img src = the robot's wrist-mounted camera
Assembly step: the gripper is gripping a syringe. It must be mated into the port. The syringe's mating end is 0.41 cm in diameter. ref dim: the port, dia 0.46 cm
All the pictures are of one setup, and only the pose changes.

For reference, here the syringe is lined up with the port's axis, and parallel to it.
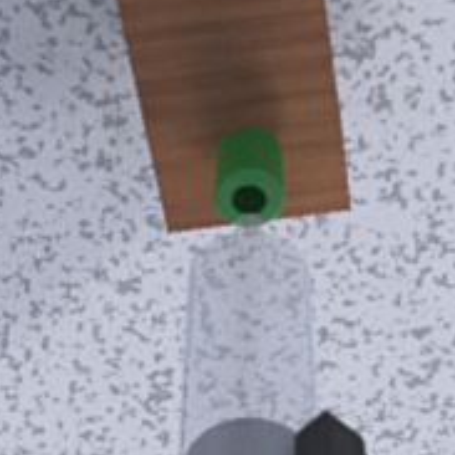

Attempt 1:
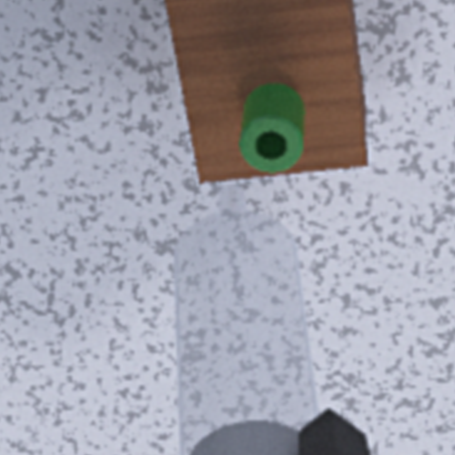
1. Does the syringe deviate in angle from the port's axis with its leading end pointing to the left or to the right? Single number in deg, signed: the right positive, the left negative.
-7.8
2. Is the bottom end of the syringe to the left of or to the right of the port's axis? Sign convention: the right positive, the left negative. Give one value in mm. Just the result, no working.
-4.5
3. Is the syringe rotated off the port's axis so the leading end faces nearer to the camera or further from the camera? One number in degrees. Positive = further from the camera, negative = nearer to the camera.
-8.6
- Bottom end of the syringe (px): [230, 193]
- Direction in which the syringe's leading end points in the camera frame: [-0.08, -0.61, 0.79]
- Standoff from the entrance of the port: 25.8 mm

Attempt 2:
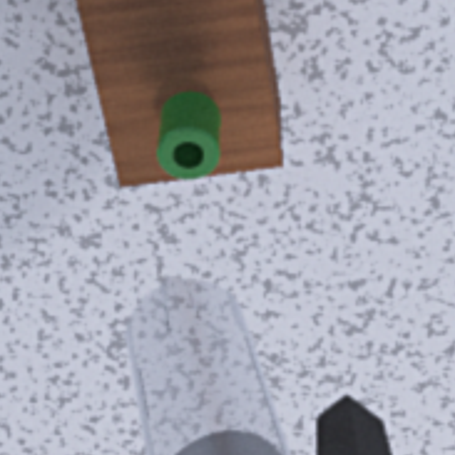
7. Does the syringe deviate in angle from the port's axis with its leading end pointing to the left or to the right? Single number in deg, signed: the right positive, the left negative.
-9.0
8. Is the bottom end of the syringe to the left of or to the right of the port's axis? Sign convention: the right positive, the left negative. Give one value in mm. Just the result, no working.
-0.7
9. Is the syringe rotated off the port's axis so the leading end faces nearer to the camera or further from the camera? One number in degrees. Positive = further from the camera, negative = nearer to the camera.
9.5
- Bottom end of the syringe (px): [174, 287]
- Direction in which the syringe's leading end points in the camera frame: [-0.19, -0.38, 0.90]
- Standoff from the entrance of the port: 30.1 mm
